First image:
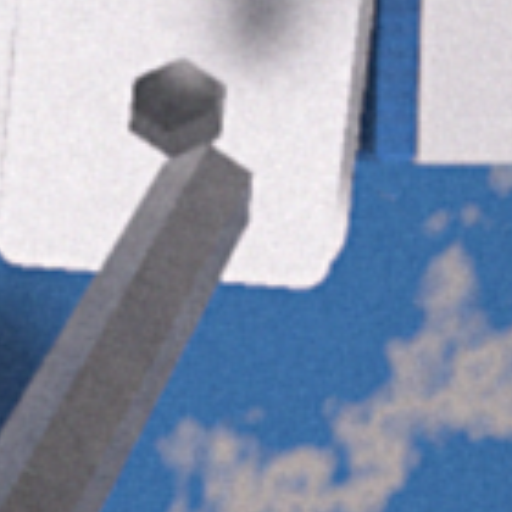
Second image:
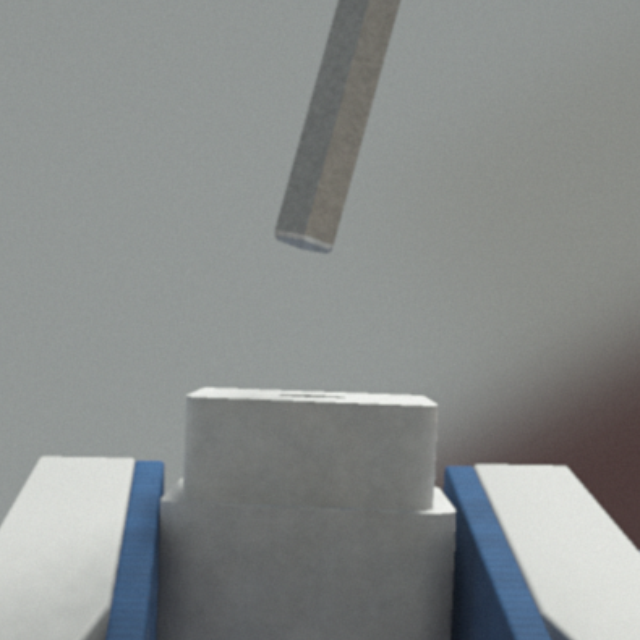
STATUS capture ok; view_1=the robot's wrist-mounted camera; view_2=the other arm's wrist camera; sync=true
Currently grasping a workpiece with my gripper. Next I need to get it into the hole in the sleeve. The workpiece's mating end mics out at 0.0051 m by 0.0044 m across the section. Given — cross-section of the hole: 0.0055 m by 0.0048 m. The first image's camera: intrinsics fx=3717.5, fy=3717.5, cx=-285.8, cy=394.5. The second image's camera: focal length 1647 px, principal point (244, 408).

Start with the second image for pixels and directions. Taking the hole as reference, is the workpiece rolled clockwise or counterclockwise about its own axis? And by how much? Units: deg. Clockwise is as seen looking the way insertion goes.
Counterclockwise, 2°
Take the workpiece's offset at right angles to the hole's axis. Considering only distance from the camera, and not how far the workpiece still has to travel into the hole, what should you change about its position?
Move it closer to the camera
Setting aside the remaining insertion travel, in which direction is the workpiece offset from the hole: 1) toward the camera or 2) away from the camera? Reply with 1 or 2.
2
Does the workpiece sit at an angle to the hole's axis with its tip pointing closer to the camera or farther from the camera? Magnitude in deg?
Closer, 7°
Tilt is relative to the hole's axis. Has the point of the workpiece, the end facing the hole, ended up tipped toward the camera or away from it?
Toward the camera
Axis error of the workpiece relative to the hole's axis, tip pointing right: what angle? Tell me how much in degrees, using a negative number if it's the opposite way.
-13
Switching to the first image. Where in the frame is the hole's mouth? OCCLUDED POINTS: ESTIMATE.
(177, 108)
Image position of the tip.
(207, 189)
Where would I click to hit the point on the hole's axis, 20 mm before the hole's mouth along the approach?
(194, 211)
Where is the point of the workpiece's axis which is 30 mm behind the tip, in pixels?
(68, 439)
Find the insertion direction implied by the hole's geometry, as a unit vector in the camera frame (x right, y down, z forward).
[0.08, -0.31, 0.95]
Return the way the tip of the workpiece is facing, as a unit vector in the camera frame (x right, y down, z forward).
[0.31, -0.39, 0.87]
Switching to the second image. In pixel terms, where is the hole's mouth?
(312, 396)
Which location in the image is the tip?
(302, 244)
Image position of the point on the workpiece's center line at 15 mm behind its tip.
(355, 50)
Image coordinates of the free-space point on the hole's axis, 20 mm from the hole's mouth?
(322, 119)
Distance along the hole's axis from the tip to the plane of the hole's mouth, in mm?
11.0 mm
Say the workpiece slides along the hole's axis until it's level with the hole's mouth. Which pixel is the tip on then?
(296, 394)
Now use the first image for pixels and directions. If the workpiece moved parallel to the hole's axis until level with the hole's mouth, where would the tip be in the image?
(197, 134)
